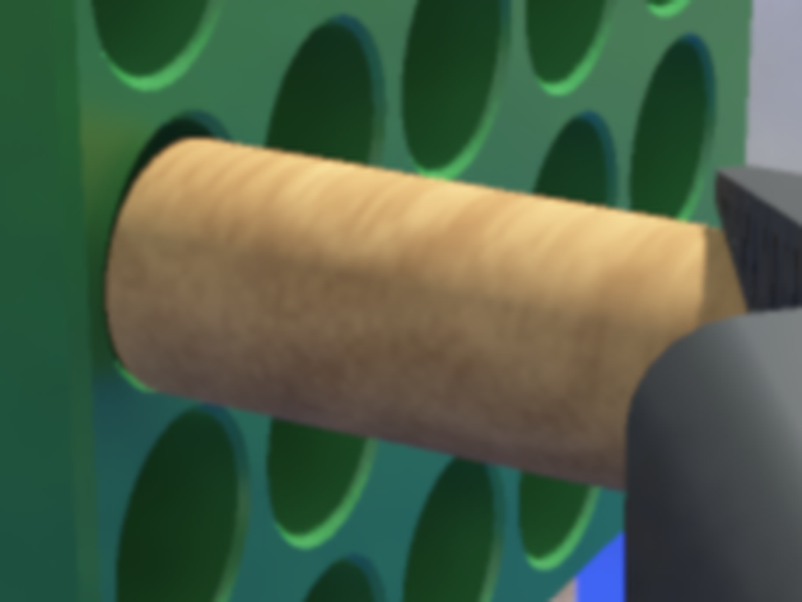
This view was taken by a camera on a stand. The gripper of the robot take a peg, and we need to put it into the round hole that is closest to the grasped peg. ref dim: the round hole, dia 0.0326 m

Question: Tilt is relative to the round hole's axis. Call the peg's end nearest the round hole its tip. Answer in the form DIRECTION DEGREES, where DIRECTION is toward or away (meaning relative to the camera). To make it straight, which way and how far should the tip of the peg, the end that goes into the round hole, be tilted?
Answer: toward 7
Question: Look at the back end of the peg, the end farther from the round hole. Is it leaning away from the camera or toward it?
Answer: Toward it
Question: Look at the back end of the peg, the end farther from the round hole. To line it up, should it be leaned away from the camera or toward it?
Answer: Away
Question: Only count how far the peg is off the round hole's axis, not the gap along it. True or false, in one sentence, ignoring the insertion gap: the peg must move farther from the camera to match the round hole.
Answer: True, it must move farther from the camera.
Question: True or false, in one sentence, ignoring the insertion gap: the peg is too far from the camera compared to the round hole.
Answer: False, it is not too far from the camera.
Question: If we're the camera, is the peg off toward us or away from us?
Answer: toward us
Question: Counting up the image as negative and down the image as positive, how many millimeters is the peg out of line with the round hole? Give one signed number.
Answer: +1.6 mm
